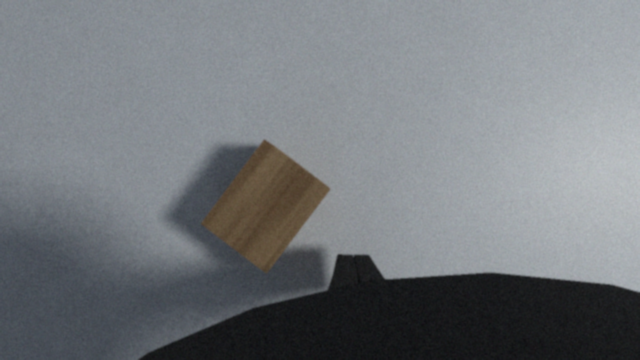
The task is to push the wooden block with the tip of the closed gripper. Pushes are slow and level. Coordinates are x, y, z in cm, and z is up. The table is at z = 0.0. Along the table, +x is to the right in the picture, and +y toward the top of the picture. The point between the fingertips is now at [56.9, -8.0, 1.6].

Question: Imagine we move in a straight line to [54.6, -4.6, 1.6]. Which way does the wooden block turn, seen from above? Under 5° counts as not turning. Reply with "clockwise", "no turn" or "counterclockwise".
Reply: counterclockwise

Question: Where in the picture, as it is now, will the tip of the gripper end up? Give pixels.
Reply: [286, 180]

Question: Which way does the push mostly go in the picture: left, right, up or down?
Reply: up

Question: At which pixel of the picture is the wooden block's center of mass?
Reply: [270, 204]

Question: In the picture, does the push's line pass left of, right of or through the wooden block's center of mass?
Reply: Right of it

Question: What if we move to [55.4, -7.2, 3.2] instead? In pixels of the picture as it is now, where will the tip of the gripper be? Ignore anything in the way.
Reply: [306, 264]

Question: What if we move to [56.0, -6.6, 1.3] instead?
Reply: [327, 237]
